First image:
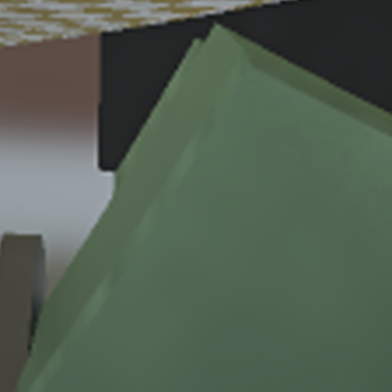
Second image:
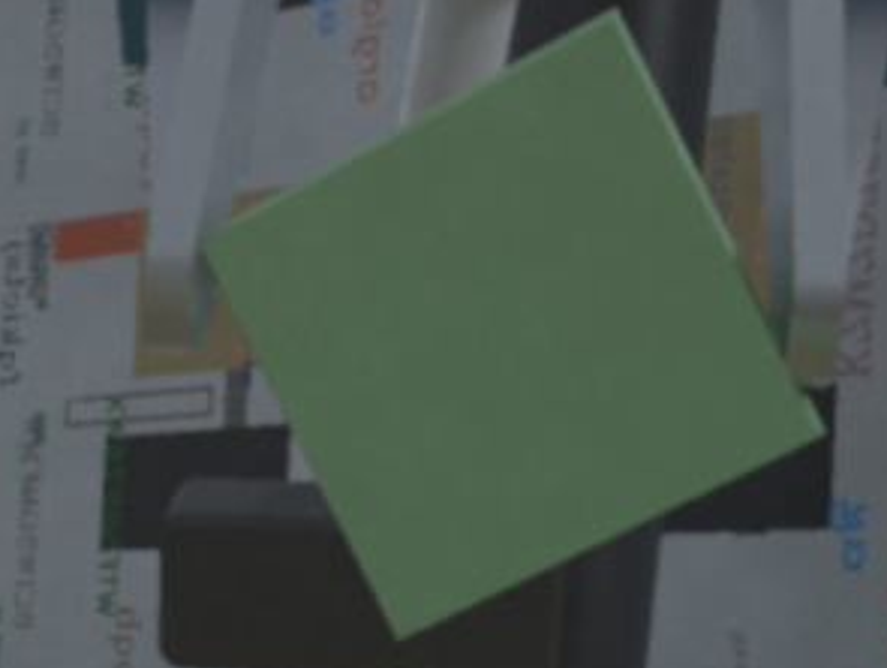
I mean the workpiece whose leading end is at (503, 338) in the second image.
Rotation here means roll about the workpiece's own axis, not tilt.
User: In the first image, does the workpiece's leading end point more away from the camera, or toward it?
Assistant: away
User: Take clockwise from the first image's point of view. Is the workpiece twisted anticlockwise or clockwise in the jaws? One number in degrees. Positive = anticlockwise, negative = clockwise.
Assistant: -30.7
